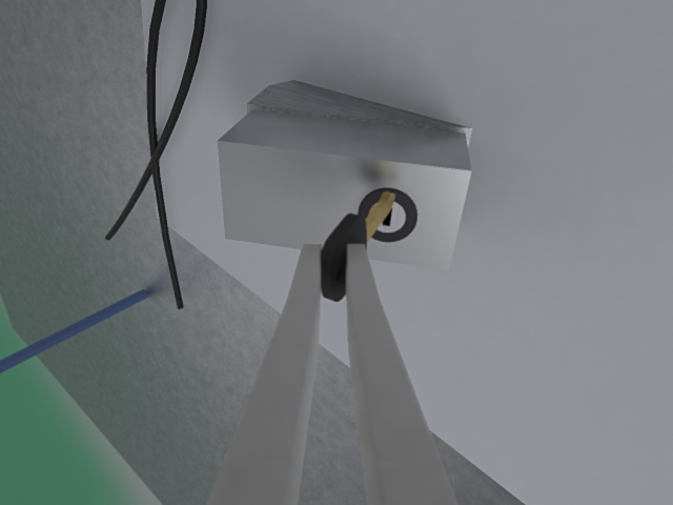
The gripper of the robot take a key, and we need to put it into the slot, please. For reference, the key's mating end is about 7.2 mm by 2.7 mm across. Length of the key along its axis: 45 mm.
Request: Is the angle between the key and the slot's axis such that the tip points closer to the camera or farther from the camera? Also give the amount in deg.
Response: closer, 12.8 deg

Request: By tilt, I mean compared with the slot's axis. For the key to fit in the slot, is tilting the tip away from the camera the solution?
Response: Yes

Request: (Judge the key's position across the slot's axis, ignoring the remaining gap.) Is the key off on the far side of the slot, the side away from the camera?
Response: No

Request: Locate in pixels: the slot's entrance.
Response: [387, 216]

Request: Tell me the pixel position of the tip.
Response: [391, 195]

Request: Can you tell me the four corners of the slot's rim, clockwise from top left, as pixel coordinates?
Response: [384, 207], [392, 208], [390, 226], [382, 225]

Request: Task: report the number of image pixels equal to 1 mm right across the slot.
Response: 2.8

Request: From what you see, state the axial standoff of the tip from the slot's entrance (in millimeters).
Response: 7.2 mm

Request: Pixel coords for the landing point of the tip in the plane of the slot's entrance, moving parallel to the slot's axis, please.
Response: [392, 186]
